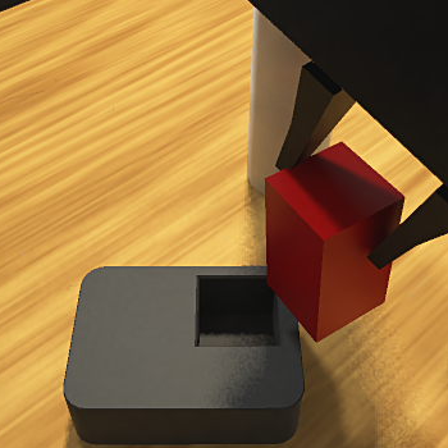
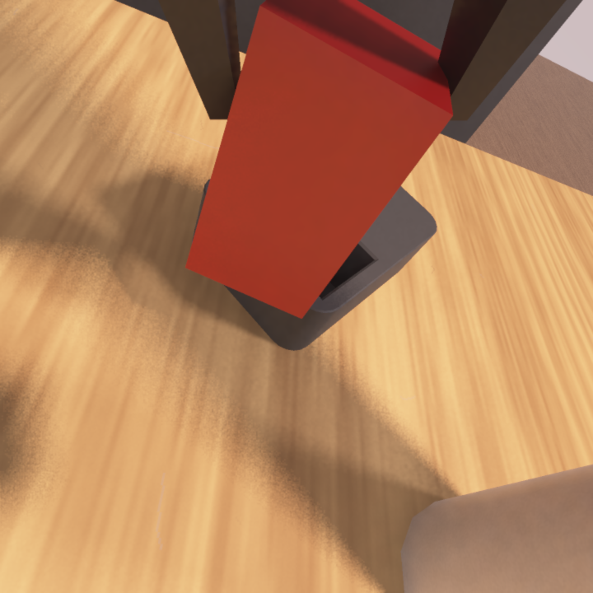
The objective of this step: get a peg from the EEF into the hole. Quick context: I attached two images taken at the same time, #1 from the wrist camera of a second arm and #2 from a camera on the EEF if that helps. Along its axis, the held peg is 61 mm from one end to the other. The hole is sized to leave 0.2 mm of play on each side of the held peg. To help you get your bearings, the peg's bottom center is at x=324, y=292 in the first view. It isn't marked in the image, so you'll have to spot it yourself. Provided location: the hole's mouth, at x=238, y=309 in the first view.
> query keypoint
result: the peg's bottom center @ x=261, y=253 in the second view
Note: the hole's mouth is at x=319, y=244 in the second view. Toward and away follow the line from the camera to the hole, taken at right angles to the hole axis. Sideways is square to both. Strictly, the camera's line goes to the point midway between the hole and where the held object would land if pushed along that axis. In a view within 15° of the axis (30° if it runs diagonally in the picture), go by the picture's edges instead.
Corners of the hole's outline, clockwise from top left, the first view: x=198, y=277, x=275, y=277, x=281, y=344, x=197, y=344
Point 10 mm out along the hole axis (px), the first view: x=238, y=295
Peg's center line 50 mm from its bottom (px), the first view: x=331, y=209
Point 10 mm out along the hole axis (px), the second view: x=330, y=226
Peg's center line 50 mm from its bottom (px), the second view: x=341, y=90
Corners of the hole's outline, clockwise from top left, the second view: x=257, y=228, x=317, y=200, x=375, y=258, x=322, y=297
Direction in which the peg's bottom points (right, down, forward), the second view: [-0.38, 0.57, 0.73]
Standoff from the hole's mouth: 14.0 mm
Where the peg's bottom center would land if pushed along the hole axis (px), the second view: x=249, y=280
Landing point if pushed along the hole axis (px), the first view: x=320, y=312
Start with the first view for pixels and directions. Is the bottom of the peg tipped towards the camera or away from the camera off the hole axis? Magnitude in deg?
Away, 1°
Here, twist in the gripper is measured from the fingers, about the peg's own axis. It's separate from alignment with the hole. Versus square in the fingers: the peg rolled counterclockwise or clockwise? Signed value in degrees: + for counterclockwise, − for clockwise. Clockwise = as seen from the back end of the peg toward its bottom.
-14
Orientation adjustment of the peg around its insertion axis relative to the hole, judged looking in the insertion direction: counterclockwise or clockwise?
clockwise
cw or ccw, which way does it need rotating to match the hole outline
cw
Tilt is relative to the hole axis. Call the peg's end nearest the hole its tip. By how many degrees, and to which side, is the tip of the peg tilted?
4° to the right
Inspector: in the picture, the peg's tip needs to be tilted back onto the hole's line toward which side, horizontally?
Left
